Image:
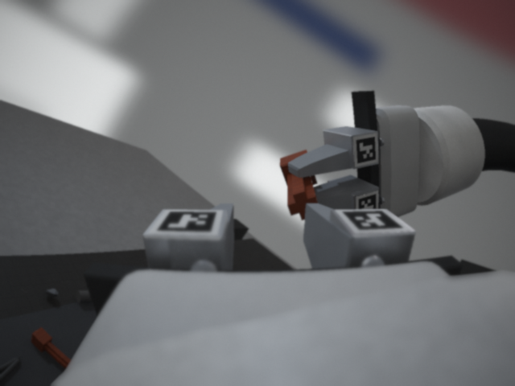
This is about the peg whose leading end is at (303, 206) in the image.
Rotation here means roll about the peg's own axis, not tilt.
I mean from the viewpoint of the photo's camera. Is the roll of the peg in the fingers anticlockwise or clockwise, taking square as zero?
Anticlockwise
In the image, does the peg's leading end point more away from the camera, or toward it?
Toward
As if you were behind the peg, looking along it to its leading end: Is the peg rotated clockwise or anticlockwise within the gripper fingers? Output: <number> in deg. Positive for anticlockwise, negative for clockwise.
-12
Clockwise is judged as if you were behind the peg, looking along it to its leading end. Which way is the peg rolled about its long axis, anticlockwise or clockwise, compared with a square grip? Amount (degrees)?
12° clockwise
